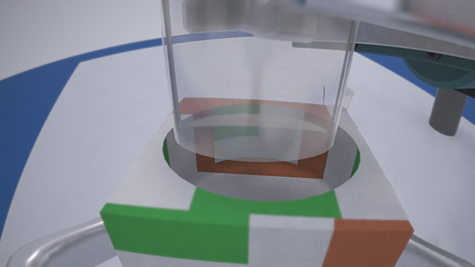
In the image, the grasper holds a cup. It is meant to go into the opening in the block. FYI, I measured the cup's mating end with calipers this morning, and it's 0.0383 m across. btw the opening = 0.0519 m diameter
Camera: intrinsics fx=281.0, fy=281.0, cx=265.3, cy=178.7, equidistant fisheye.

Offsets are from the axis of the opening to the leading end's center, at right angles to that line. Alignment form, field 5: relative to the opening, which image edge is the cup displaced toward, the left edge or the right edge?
Left edge

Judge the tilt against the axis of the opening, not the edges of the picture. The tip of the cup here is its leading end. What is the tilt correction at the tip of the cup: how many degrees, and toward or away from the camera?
10° away from the camera

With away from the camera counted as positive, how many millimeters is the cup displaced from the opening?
-4 mm
